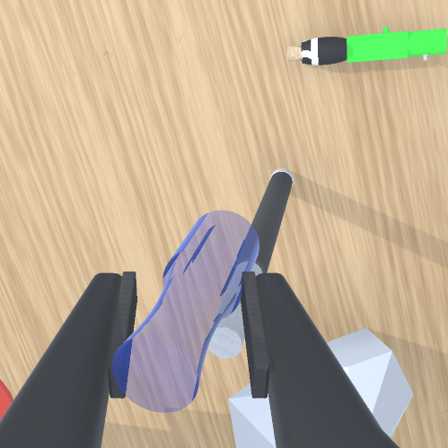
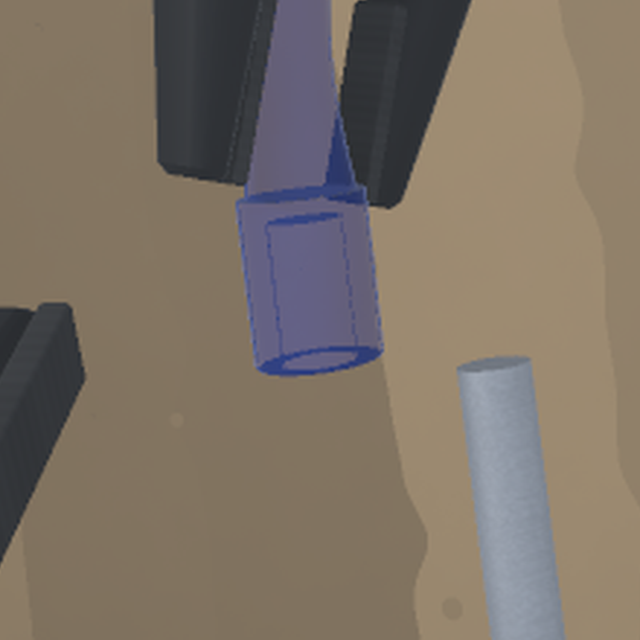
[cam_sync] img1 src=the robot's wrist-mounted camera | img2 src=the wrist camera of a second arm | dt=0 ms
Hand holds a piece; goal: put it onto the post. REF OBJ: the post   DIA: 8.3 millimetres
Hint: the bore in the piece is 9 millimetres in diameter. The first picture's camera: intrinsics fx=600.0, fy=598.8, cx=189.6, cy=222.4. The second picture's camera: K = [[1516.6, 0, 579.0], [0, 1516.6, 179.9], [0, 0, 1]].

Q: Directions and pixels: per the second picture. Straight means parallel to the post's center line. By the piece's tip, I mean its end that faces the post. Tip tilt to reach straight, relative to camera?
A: 3° toward the camera.
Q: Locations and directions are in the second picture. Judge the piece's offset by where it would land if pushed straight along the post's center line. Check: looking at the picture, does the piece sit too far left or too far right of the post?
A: Too far left
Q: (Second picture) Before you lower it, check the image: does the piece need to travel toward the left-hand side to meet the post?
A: No
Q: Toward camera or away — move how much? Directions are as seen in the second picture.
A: 15.9 mm toward the camera.
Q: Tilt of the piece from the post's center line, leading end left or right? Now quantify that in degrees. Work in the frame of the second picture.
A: 1° left
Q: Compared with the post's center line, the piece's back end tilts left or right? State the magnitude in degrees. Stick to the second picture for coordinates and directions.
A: 1° right
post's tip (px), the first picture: (224, 343)
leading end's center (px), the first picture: (224, 242)
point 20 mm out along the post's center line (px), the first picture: (206, 394)
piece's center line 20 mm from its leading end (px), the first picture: (202, 285)
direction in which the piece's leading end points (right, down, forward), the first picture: [0.26, -0.37, 0.89]
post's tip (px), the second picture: (493, 363)
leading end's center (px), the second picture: (320, 360)
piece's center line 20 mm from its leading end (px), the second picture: (301, 195)
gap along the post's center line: 0.6 mm
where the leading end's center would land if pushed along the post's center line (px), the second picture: (321, 365)
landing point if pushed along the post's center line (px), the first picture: (225, 241)
